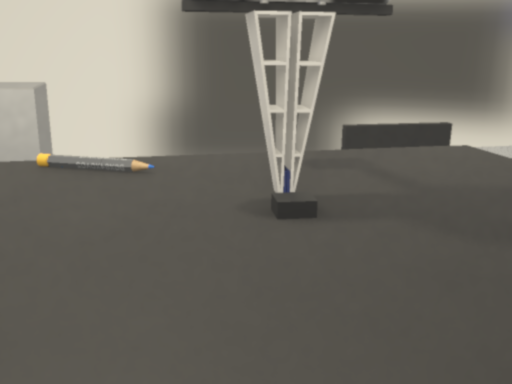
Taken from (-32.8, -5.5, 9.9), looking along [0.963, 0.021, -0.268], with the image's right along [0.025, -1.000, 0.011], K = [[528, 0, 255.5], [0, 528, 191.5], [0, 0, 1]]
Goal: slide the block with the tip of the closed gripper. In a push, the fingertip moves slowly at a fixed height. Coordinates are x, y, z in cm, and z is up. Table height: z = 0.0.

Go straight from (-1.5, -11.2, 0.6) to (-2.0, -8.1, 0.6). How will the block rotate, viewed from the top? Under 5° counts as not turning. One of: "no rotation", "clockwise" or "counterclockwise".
no rotation
